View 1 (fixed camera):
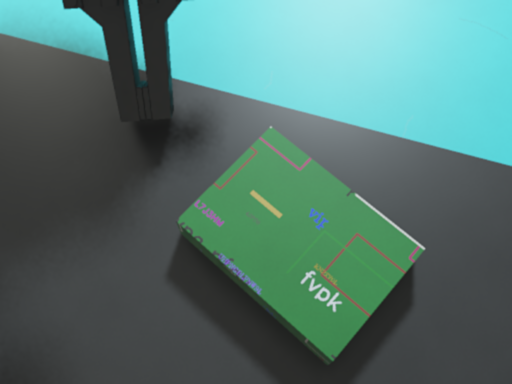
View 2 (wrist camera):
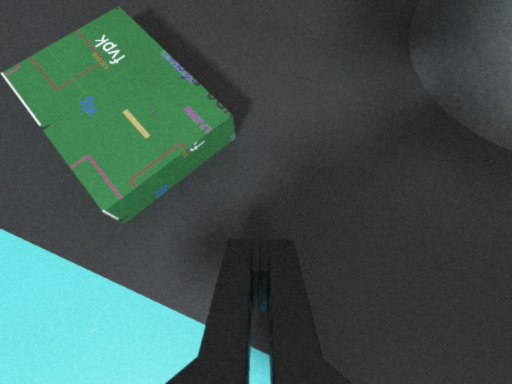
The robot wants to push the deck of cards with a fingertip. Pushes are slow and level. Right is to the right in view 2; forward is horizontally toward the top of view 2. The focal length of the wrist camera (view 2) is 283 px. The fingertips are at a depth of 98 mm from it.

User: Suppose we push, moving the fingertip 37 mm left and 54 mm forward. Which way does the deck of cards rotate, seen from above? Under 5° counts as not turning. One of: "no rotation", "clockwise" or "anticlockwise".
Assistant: anticlockwise

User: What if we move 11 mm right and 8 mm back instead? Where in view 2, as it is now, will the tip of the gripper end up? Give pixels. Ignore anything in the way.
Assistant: (294, 284)
